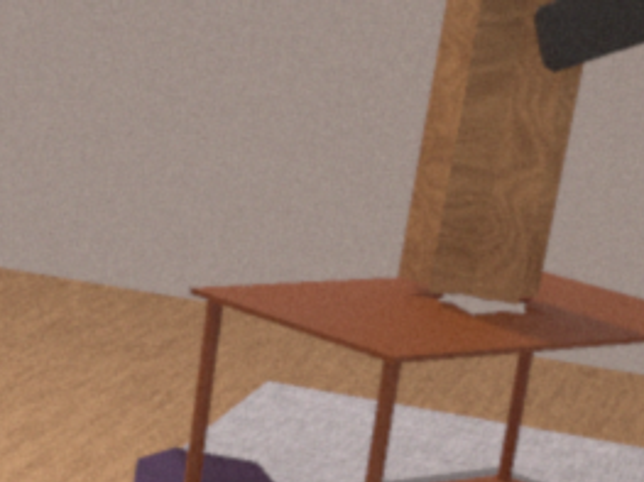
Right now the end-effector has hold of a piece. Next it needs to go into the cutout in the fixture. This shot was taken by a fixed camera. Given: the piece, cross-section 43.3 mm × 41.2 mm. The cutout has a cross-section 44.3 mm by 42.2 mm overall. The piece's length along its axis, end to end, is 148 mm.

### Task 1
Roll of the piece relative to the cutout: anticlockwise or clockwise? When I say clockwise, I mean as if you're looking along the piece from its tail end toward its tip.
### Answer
clockwise
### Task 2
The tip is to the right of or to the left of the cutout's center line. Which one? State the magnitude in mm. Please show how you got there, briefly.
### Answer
Tip at [468, 289], cutout at [482, 300]
Gap along the axis ≈ 2.0 mm
Pushed straight in, it lands at [467, 295]
Its miss has a component of 15.4 px to the left
Scale that way ≈ 3.34 px/mm
Offset = 15.4 / 3.34 = 4.6 mm
=> 4.6 mm left
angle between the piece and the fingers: 66°
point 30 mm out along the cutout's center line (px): [499, 202]
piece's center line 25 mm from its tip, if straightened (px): [482, 207]
